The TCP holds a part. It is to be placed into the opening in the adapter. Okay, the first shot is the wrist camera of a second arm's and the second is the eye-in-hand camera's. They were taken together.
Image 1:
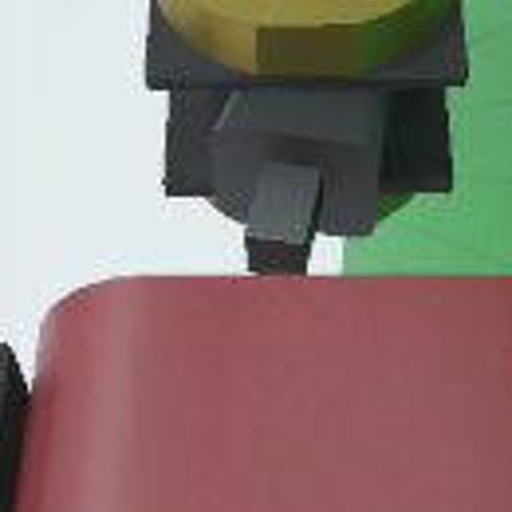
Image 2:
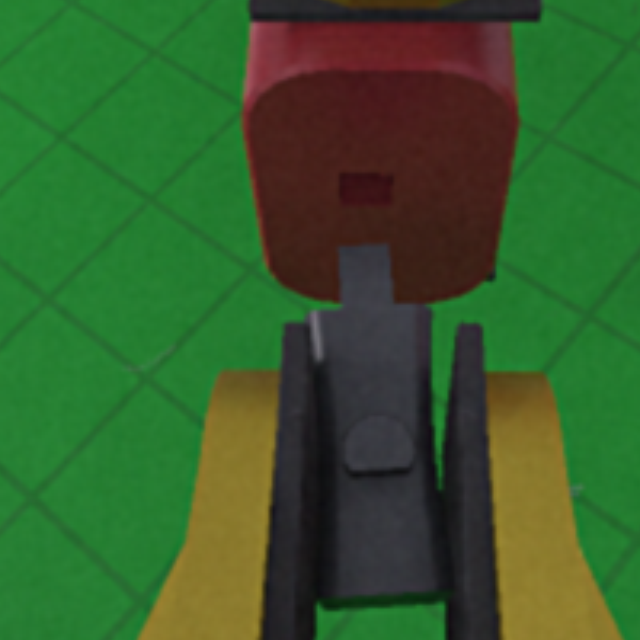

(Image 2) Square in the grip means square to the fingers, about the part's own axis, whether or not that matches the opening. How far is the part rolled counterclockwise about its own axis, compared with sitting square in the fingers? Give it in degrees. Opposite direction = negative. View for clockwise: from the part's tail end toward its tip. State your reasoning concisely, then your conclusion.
Across its tip, its midline runs from [338, 256] to [388, 253]
Square in the fingers, that would run from [338, 256] to [388, 253]
So it's rolled about 0°
Answer: 0

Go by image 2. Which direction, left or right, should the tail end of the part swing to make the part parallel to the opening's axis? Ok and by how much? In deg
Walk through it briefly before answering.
Tip at [363, 254]
20 mm back along its center line: [379, 494]
If it were straight, that would be at [359, 481]
The difference has a component of 21.3 px right
At about 13.35 px/mm, that's 21.3 / 13.35 = 1.6 mm
Its tail end leans asin(1.6 / 20) = 5° that way, so its tip points left
Answer: 5 degrees left

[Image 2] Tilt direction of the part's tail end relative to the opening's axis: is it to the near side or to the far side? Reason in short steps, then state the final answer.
If it were straight, the part would be seen about 56° from end-on
It's seen about 67° from end-on
Its tail end leans 67 - 56 = 11° to the far side, so its tip points to the near side
Answer: far side

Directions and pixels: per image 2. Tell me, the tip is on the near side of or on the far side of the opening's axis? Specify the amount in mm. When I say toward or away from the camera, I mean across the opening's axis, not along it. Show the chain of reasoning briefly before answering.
Image 2: tip at [363, 254], opening at [366, 190]
Image 1: tip at [274, 258], opening at [291, 357]
Let g be the gap along the axis, d the offset away from image 2's camera, and s the offset to the right in image 2
s ≈ -0.1 mm
In image 2 it looks 5.4 mm out along the axis: 0.8 g + 0.61 d = 5.4
In image 1 it looks -1.3 mm across the axis (right is positive): 1.0 d + 0.05 s = -1.3
Solving: g = 7.7 mm, d = -1.3 mm
Answer: 1.3 mm to the near side

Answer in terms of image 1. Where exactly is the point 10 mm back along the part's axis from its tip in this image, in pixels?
[303, 152]

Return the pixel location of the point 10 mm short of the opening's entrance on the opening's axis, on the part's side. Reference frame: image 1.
[293, 231]

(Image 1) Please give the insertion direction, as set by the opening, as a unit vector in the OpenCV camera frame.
[0.00, 0.84, -0.54]

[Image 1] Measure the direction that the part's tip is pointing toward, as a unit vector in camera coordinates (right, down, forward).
[-0.18, 0.79, -0.59]

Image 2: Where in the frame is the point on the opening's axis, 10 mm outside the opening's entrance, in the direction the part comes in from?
[364, 285]

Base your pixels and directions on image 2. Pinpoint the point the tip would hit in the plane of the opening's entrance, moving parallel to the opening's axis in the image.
[364, 181]

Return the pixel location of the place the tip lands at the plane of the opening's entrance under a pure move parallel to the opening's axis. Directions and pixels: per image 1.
[271, 356]

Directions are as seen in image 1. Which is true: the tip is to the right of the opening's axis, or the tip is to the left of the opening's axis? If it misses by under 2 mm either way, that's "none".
none

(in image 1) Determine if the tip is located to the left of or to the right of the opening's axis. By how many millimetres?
1.3 mm left
